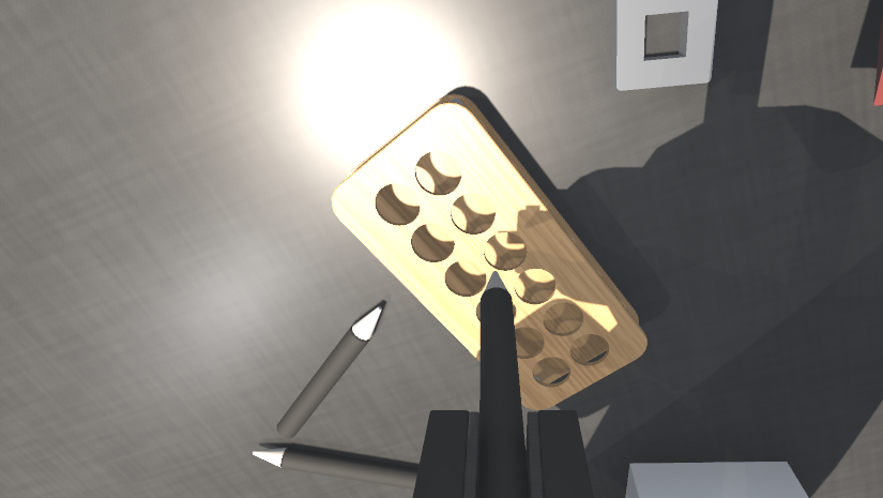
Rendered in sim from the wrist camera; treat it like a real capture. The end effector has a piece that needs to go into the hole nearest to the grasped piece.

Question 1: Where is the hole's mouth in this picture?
[505, 251]
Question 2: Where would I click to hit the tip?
[495, 273]
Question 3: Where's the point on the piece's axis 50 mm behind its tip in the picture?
[499, 376]
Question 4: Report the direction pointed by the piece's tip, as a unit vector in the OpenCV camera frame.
[-0.04, -0.49, 0.87]
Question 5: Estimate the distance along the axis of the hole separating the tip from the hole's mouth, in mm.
16 mm
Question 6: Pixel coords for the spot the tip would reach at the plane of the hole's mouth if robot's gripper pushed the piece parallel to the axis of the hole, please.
[495, 251]
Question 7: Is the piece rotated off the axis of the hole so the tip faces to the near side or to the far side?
near side
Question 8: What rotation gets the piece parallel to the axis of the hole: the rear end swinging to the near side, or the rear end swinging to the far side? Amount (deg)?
near side, 3 degrees
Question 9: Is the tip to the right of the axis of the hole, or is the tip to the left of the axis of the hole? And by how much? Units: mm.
left, 4 mm
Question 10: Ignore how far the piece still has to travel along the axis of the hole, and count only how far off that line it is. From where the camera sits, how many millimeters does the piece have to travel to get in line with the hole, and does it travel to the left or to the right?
4 mm, to the right
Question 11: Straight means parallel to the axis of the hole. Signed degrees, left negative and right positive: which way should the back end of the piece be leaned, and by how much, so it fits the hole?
-2°
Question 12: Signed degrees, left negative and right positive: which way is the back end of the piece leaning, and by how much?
+2°
